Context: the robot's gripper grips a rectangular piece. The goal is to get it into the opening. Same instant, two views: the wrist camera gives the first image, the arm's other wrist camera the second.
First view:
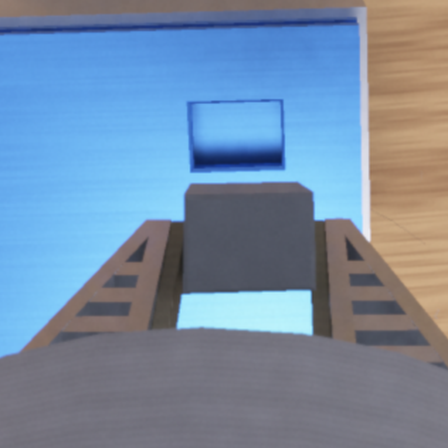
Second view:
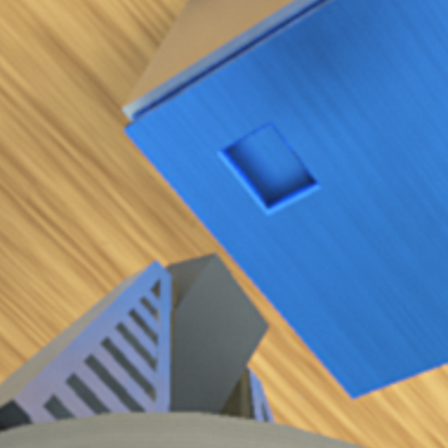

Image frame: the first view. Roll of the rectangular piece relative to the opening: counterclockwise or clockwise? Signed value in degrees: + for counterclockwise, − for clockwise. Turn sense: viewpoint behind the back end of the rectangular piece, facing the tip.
-1.5
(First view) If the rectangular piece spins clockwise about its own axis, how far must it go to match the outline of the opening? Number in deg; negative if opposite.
-1.5
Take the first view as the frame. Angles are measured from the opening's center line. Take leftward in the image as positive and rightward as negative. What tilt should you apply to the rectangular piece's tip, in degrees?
-1.5°
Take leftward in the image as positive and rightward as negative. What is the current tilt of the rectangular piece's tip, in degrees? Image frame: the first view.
1.5°
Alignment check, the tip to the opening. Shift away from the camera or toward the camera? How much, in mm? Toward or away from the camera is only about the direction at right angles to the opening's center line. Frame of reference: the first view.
away, 1 mm
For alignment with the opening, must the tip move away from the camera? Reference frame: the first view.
yes
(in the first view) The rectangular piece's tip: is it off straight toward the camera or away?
Away, by 18.2°.
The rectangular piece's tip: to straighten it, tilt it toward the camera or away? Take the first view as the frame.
Toward, by 18.2°.
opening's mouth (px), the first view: (236, 136)
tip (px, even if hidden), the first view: (244, 222)
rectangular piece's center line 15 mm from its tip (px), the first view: (246, 231)
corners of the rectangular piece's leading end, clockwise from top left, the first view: (194, 186), (293, 184), (294, 257), (194, 260)
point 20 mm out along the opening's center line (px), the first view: (230, 168)
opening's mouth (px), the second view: (268, 169)
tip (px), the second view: (219, 292)
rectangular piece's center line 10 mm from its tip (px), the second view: (193, 331)
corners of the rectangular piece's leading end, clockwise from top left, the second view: (173, 264), (217, 253), (266, 321), (222, 328)
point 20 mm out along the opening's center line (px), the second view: (256, 219)
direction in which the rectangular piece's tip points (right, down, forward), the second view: [0.45, -0.54, 0.71]
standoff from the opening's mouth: 47 mm
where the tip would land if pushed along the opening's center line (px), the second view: (257, 158)
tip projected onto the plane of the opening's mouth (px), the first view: (254, 133)
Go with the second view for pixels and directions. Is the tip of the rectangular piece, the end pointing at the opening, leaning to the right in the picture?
Yes
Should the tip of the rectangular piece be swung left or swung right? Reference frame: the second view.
It should be swung left.
